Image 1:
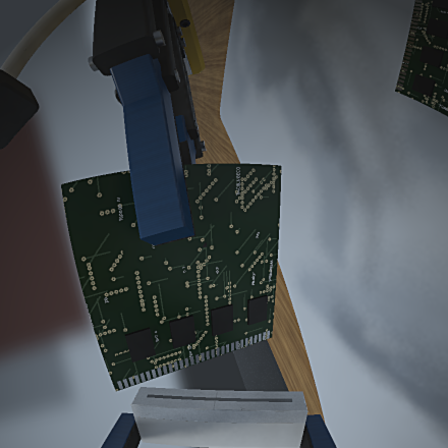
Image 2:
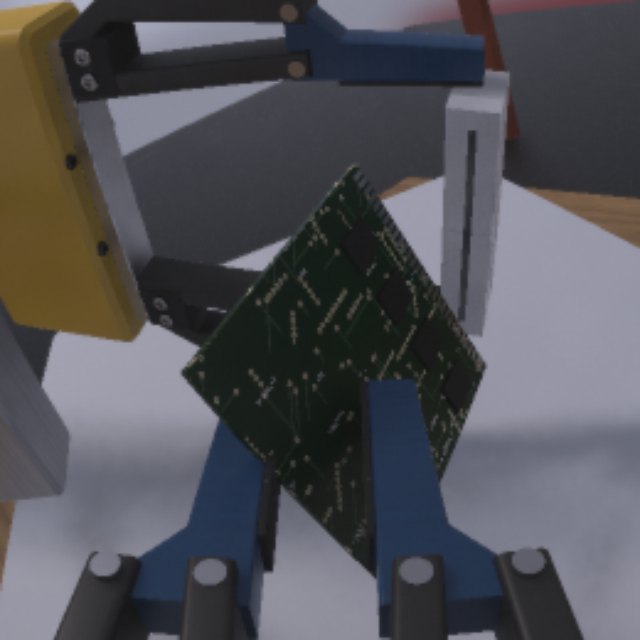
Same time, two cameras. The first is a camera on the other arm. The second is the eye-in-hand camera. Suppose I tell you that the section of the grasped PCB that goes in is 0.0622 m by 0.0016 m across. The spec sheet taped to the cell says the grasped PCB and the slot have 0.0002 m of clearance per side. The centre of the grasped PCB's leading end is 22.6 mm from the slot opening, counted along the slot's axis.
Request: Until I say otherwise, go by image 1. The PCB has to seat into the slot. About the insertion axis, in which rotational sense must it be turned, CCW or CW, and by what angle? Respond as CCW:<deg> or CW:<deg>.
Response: CW:32.0
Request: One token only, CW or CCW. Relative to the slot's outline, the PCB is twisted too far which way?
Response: CCW
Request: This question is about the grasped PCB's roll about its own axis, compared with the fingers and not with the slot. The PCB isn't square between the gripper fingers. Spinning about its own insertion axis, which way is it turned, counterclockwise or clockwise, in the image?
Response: counterclockwise
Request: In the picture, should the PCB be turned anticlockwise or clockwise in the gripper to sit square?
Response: clockwise
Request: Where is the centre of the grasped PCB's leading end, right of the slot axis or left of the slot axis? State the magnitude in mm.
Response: Left, 6.2 mm
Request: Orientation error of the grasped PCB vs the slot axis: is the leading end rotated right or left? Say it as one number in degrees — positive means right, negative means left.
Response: 1.2
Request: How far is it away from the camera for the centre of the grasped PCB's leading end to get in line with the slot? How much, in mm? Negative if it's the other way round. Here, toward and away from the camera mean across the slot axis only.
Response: 5.9
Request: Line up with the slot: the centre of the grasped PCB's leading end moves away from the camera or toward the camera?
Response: Away
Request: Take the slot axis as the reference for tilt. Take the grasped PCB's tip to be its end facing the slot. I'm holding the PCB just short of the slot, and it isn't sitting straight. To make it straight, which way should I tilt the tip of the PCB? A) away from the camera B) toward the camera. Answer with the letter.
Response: B
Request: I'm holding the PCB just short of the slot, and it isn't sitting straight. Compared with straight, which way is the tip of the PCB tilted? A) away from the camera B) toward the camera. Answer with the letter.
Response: A
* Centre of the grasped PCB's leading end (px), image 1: (199, 361)
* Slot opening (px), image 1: (218, 399)
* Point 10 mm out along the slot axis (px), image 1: (217, 379)
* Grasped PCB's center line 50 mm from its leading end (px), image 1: (186, 216)
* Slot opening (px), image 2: (466, 236)
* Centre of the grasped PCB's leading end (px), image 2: (424, 272)
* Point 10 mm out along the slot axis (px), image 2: (460, 260)
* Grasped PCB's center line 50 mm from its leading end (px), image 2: (333, 438)
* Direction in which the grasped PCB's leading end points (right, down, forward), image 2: [0.39, -0.53, 0.76]
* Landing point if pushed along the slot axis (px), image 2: (441, 216)
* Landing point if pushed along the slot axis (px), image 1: (203, 409)
